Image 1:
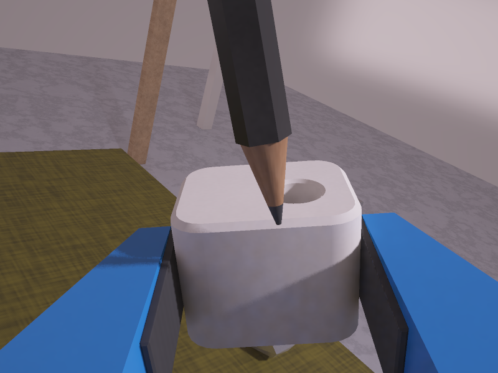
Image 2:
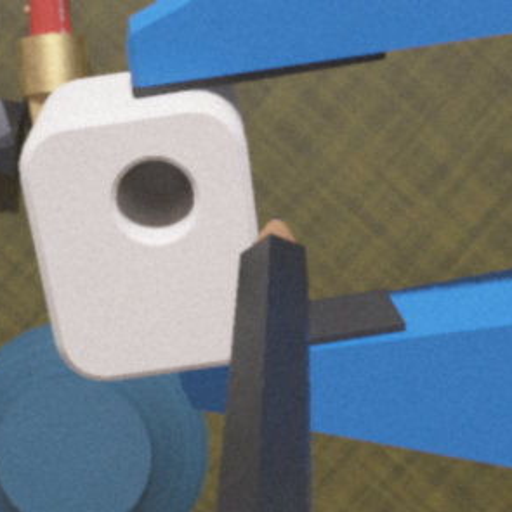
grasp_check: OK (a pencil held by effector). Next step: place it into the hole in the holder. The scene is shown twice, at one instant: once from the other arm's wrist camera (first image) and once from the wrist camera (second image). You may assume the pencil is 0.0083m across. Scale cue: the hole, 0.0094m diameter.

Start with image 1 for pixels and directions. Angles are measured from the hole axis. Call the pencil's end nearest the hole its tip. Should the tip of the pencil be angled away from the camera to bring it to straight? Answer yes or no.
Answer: yes

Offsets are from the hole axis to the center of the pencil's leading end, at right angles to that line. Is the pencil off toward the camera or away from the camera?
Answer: toward the camera

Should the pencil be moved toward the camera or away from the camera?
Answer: away from the camera

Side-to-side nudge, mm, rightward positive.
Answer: 3.1 mm

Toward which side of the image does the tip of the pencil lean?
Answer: Right

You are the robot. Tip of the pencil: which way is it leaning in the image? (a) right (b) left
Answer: a

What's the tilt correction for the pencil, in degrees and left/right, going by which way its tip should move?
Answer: 7° left
